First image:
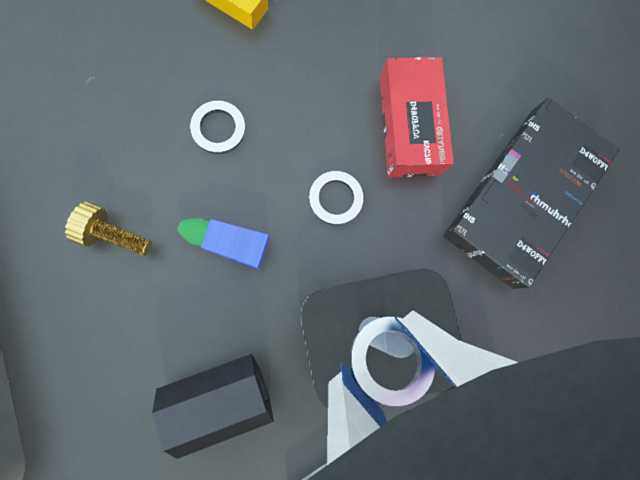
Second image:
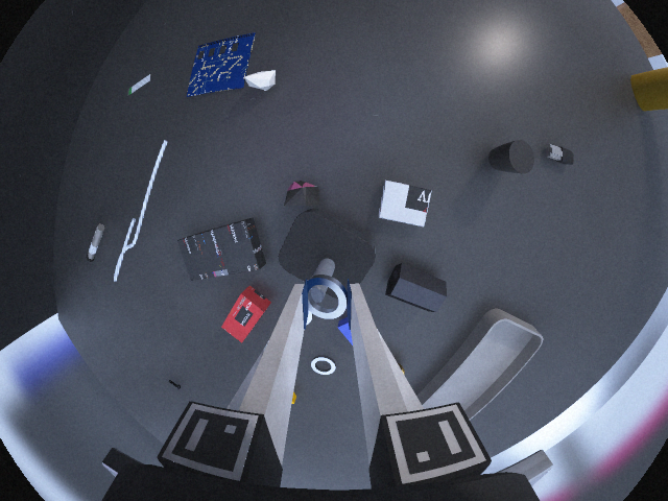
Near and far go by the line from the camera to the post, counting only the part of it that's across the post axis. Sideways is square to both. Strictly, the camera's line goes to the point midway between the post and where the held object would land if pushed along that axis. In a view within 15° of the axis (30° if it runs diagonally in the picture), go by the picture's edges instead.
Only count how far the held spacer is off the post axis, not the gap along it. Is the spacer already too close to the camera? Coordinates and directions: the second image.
Yes

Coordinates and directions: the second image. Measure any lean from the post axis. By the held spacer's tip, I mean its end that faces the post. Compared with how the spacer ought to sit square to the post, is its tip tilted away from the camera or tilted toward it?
Toward it

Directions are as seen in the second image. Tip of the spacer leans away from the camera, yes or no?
No

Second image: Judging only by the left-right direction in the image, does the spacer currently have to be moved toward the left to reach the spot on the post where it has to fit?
Yes

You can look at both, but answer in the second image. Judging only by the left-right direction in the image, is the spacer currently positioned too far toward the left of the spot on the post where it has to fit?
No

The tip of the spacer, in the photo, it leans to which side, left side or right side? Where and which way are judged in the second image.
right

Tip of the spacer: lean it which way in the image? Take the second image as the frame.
Left

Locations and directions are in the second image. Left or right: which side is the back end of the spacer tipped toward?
Left
